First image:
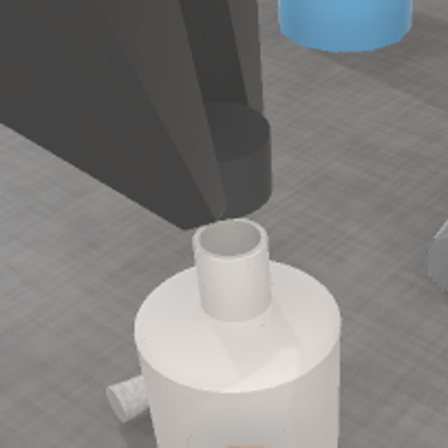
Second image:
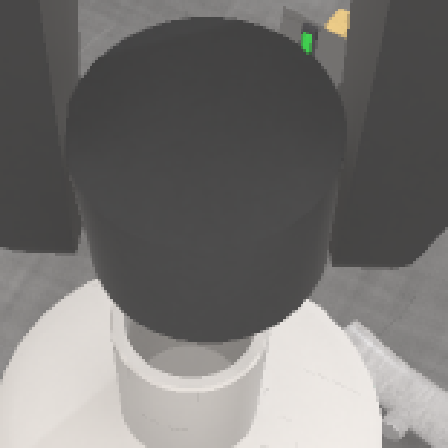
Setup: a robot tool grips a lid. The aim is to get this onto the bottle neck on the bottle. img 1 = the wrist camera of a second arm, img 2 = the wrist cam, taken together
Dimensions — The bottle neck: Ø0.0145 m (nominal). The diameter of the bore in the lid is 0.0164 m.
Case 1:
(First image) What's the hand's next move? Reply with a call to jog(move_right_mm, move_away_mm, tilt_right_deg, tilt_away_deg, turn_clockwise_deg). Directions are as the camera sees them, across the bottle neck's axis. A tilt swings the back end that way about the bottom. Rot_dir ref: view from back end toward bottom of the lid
jog(0.9, -1.9, -1, 4, 0)

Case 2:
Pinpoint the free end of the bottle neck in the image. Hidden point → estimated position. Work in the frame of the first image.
[230, 237]

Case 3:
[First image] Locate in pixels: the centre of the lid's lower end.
[220, 189]

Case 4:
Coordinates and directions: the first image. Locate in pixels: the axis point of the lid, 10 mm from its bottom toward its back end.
[216, 140]

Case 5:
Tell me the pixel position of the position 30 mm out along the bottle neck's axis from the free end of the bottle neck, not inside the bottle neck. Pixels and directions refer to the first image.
[215, 83]

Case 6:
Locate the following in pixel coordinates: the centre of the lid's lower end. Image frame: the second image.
[209, 239]

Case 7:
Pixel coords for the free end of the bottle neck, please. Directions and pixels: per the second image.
[190, 319]

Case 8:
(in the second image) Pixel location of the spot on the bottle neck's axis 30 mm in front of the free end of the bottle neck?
[194, 25]

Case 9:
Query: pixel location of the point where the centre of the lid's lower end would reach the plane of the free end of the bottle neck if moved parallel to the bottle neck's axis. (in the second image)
[206, 306]

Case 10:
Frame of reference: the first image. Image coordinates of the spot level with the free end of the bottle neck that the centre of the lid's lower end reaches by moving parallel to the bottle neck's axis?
[225, 232]
